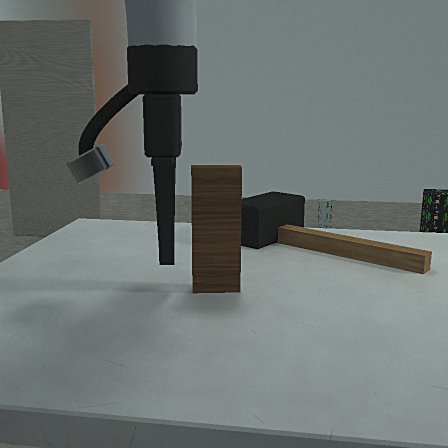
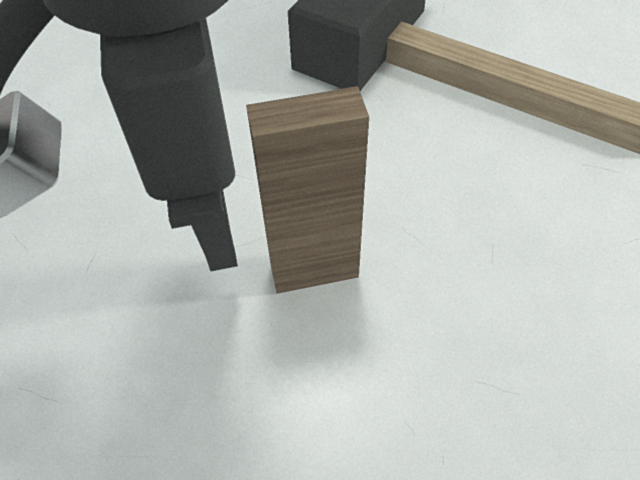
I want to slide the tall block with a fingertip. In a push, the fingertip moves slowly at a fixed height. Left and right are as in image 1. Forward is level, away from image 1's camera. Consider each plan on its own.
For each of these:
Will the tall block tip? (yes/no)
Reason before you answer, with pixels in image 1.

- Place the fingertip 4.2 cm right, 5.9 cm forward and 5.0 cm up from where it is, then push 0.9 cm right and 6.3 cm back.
Center of mass: (216, 229)
Path: (209, 203) to (217, 216)
The push is 7.9 cm up, and the edge of the base is 1.1 cm past the center of mass.
Tipping takes table friction over about 0.1, and most tables have more.
Answer: yes

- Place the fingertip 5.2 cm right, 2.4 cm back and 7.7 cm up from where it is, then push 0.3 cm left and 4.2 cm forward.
Center of mass: (216, 229)
Path: (218, 194) to (216, 186)
The push is 10.6 cm up, and the edge of the base is 1.0 cm past the center of mass.
Tipping takes table friction over about 0.1, and most tables have more.
Answer: yes
